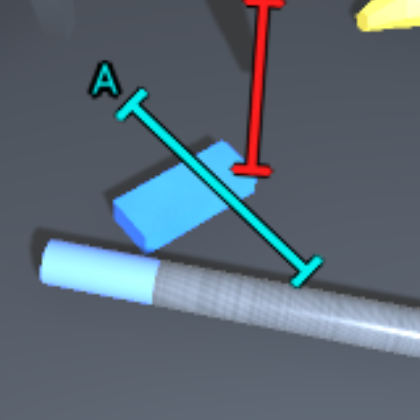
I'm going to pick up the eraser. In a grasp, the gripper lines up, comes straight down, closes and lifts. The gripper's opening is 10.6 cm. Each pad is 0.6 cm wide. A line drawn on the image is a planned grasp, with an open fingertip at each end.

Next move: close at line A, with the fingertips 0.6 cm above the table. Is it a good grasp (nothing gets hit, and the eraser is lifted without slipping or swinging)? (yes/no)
yes
